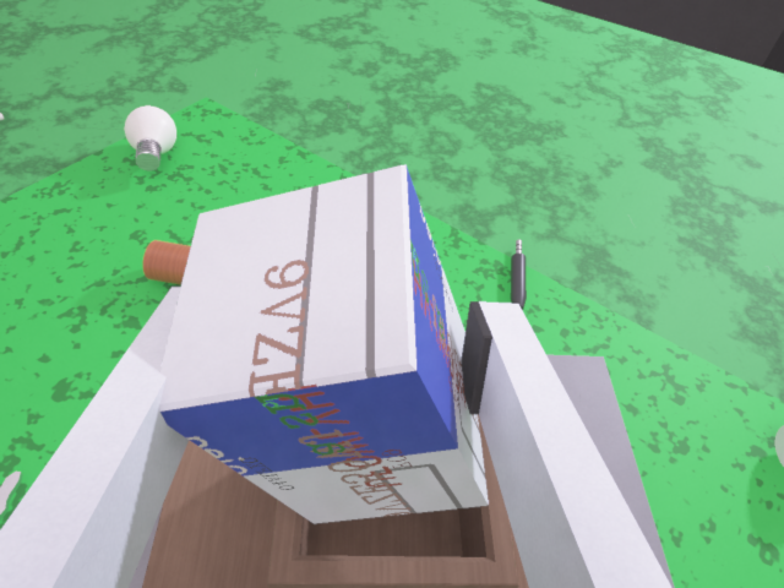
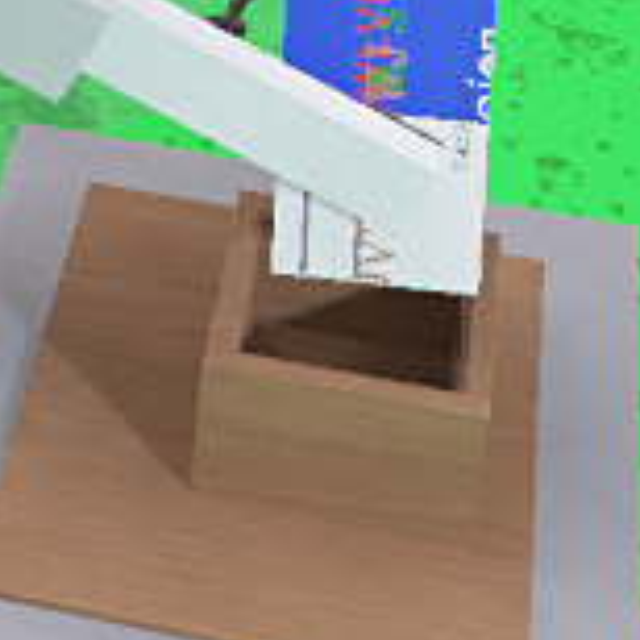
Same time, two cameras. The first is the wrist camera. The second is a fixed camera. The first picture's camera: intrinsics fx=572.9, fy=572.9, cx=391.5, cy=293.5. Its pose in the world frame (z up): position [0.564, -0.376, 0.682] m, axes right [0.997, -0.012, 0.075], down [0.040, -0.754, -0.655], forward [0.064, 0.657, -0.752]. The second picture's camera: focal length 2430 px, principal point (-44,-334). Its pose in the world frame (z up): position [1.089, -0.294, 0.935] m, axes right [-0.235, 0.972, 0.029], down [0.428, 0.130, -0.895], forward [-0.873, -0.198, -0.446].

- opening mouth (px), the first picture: (393,464)
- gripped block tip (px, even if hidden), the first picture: (396,430)
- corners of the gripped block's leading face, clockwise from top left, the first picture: (326,372), (467,349), (485,503), (318,520)
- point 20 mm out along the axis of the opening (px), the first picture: (398,435)
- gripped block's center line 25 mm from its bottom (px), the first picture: (371,395)
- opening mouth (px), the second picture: (357,295)
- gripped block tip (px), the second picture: (379,252)
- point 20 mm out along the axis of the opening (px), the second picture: (365,235)
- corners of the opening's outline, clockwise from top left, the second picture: (265,211), (469,247), (458,387), (238,346)
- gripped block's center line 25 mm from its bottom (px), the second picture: (384,158)
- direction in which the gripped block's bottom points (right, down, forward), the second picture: [-0.04, 0.99, 0.09]
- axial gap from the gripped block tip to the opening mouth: 15 mm
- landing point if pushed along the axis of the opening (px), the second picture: (373,298)
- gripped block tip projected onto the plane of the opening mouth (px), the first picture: (393,452)
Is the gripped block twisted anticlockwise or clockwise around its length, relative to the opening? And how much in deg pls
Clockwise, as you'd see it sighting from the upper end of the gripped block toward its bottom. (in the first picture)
0.0 degrees
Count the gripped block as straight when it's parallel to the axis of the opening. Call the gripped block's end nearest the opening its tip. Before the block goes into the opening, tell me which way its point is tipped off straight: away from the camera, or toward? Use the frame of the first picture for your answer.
Away
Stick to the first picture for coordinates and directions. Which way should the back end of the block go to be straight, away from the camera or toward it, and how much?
Away from the camera, 8.3 degrees.
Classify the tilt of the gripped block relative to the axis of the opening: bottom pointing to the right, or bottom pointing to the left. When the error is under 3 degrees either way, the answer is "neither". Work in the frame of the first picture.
right
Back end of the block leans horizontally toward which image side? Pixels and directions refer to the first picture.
Left
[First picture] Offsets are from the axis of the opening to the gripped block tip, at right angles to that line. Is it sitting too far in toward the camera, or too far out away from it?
Too far out away from it
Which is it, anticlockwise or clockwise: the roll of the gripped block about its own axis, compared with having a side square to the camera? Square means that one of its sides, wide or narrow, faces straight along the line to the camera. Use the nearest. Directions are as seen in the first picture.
clockwise
